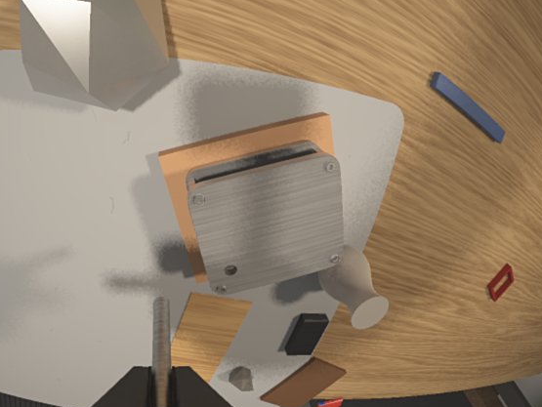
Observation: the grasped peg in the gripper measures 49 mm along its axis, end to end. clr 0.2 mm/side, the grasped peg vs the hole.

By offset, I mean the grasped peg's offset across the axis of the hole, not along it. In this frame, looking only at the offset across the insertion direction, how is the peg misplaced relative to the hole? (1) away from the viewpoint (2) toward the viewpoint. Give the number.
2
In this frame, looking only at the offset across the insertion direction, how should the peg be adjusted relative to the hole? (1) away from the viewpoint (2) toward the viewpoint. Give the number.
1
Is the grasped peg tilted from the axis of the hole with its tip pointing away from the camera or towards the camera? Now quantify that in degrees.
Towards, 1°
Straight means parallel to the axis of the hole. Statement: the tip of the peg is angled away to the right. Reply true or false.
false
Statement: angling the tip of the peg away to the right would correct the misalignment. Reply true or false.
true
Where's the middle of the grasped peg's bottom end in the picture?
(161, 302)
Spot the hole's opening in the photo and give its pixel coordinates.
(230, 270)
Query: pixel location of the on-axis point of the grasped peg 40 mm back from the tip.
(161, 387)
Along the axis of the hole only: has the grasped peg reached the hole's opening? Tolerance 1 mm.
No
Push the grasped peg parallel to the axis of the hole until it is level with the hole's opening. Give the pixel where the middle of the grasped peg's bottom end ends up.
(163, 256)
